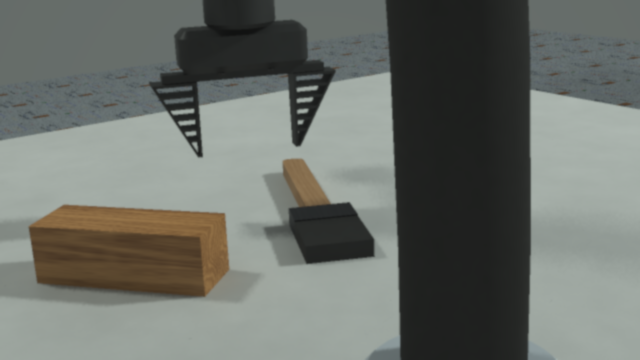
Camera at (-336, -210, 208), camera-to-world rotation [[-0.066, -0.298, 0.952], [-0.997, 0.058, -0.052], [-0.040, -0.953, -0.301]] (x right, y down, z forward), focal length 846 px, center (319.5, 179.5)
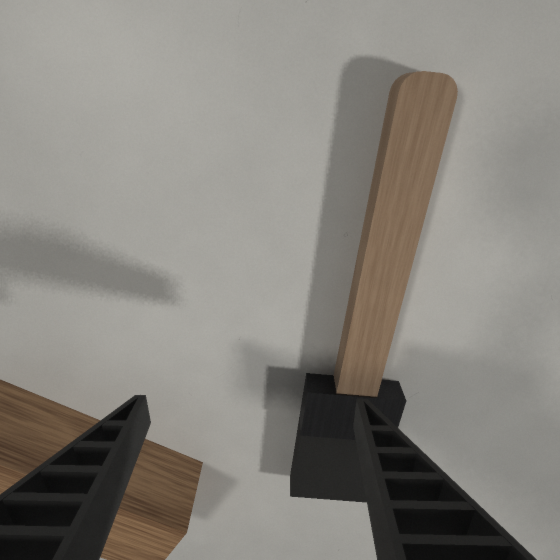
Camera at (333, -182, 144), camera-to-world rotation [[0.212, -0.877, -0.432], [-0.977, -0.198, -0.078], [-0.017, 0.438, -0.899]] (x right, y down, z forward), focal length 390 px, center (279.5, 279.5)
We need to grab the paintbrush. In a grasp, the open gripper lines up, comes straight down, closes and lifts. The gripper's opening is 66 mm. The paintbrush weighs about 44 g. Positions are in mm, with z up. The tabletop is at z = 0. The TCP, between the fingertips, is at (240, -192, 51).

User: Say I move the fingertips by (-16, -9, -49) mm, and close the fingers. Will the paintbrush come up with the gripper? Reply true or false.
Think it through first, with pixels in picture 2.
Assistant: Open fingertips: (200, 357) and (346, 360)
Their height above the table: 2 mm
Way in: a finger hits the paintbrush at (348, 386).
Answer: false
